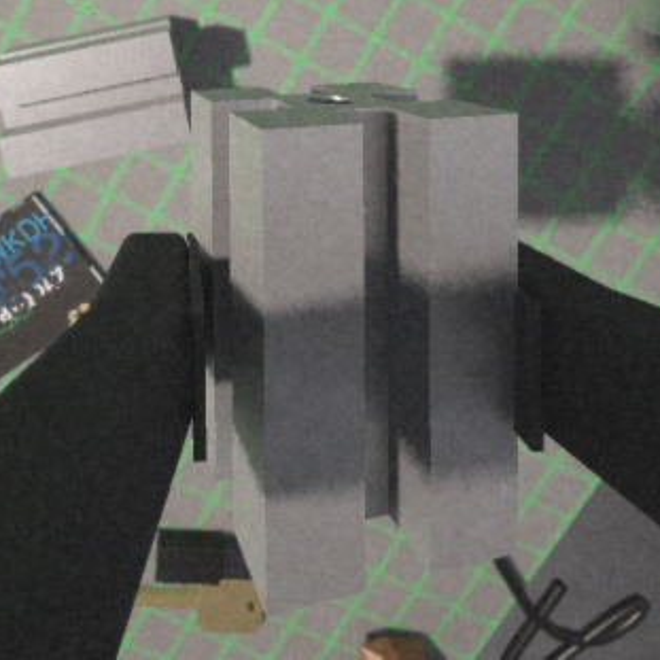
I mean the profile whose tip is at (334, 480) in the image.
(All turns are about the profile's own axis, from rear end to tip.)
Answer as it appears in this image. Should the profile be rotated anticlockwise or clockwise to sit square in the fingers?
Clockwise
